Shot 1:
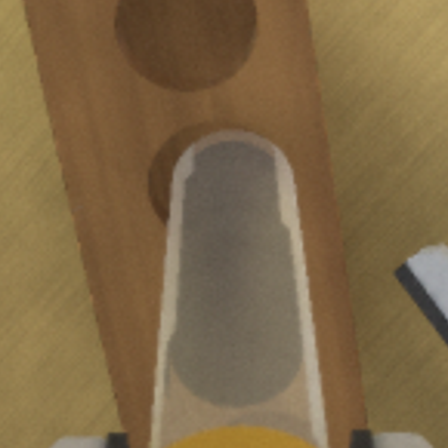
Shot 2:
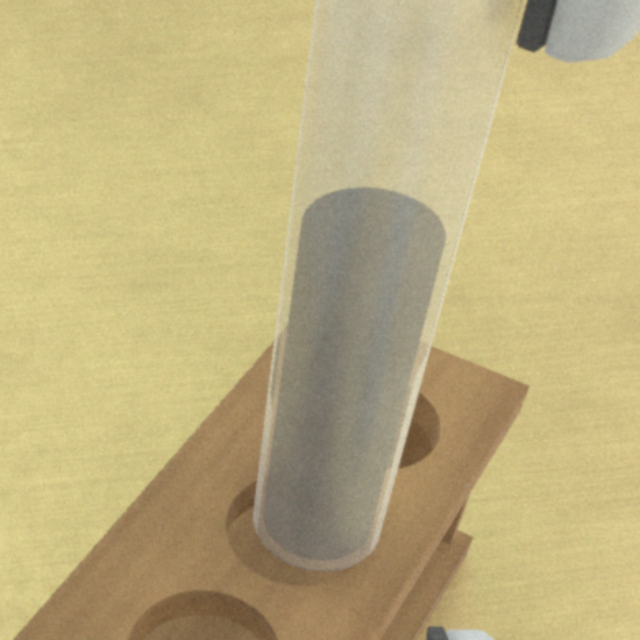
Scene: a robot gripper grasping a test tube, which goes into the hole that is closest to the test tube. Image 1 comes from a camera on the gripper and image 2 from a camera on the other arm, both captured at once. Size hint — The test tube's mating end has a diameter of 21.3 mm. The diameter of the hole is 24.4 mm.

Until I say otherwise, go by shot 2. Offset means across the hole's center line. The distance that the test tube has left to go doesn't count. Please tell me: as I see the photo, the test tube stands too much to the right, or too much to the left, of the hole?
Too much to the right

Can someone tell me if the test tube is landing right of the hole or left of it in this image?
It's landing right of it.

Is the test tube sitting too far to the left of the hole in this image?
No
